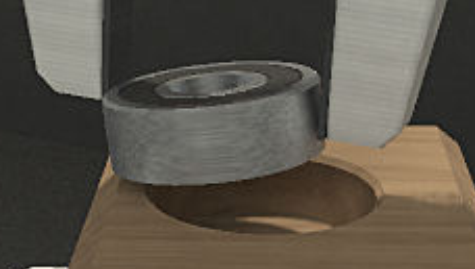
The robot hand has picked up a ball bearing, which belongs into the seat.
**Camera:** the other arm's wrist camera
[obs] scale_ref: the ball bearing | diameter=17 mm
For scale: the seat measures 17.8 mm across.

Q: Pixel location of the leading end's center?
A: (218,153)
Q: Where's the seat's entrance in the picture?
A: (264,187)
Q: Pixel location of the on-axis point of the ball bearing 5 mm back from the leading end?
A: (211,90)
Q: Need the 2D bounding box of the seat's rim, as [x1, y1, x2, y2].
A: [152, 150, 376, 231]
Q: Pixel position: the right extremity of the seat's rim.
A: (376,188)
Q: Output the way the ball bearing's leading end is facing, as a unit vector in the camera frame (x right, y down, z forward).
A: [0.09, 0.93, 0.35]
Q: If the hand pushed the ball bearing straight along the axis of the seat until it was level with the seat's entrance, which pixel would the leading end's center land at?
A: (218,183)
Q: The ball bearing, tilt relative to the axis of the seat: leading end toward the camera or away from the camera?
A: Toward
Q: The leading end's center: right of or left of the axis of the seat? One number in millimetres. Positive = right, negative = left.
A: -4
